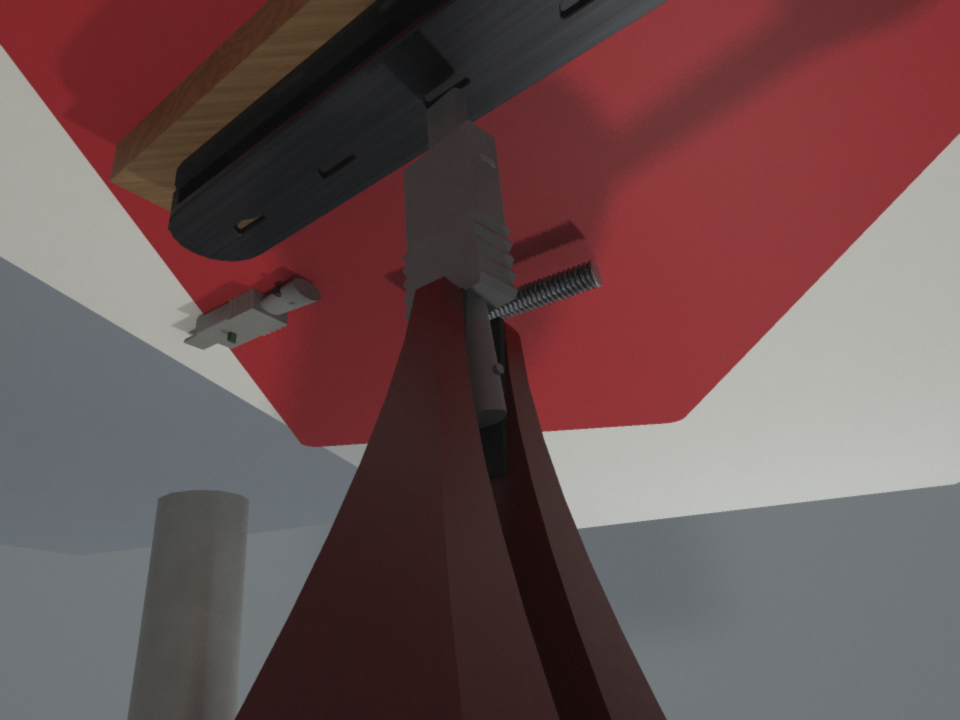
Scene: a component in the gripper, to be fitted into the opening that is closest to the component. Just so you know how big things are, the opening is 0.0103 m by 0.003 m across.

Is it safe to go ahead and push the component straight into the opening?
No. Turn the component 7 deg clockwise, as seen from its tail end. Then push it straight in.
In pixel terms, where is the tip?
[443, 101]
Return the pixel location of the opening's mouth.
[444, 91]
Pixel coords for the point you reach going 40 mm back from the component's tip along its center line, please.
[458, 282]
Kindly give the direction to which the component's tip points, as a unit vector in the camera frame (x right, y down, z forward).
[-0.08, -0.91, 0.42]
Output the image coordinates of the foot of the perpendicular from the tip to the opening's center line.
[445, 100]
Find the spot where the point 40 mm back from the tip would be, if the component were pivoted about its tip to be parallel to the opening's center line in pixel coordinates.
[458, 282]
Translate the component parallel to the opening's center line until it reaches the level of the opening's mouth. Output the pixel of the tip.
[443, 92]
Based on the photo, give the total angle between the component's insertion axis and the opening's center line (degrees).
0 deg
